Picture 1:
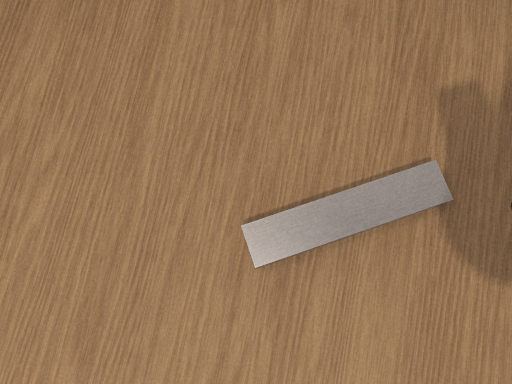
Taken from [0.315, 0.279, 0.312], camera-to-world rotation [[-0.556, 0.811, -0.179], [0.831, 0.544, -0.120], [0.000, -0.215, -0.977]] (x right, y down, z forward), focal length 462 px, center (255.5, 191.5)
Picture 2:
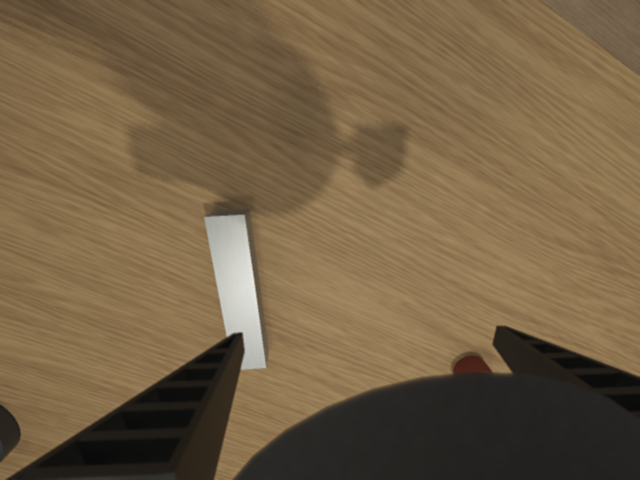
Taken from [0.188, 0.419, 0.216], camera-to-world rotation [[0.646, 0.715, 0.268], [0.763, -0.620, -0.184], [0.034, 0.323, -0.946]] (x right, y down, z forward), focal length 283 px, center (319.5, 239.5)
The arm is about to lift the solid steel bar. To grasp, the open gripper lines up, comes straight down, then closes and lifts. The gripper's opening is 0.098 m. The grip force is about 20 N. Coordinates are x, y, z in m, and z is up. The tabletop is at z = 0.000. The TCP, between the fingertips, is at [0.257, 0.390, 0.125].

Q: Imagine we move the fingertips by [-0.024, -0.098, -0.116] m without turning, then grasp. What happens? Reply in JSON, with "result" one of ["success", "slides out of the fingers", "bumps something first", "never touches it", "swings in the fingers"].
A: {"result": "success"}

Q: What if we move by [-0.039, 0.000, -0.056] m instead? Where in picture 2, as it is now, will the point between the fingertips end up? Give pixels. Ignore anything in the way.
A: [306, 225]

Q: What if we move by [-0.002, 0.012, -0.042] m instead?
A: [370, 271]
